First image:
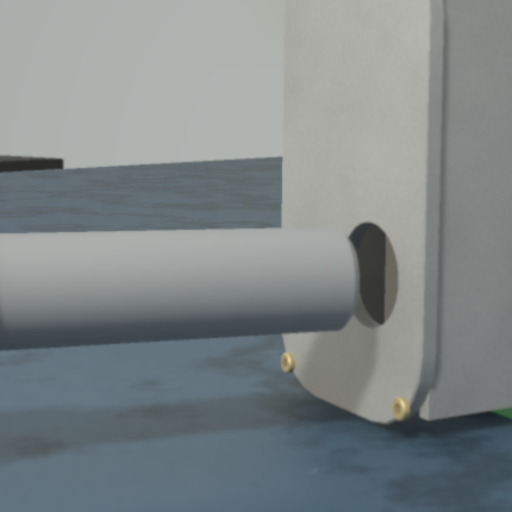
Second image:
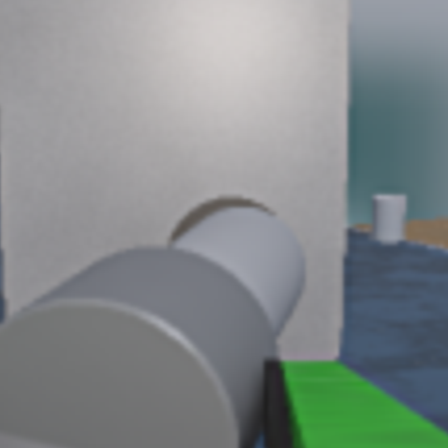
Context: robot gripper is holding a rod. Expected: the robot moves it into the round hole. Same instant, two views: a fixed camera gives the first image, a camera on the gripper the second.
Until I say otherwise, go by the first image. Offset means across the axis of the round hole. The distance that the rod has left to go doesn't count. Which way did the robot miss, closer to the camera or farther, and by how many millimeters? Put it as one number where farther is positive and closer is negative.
-2.1 mm

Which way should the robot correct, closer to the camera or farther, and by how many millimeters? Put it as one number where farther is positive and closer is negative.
+2.1 mm

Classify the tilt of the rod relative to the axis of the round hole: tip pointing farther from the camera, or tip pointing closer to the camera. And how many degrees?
closer, 9°

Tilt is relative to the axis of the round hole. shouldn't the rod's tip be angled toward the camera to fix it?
no

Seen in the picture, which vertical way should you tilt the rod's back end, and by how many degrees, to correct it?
Down, 2°
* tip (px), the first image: [342, 278]
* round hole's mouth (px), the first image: [369, 274]
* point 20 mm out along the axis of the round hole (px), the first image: [280, 281]
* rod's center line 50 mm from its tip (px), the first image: [82, 288]
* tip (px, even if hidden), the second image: [243, 268]
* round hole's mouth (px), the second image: [230, 261]
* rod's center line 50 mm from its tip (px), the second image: [187, 333]
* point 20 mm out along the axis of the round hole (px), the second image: [230, 283]
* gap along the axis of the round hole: 7.5 mm
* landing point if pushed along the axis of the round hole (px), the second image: [243, 260]
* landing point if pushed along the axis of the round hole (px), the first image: [374, 275]
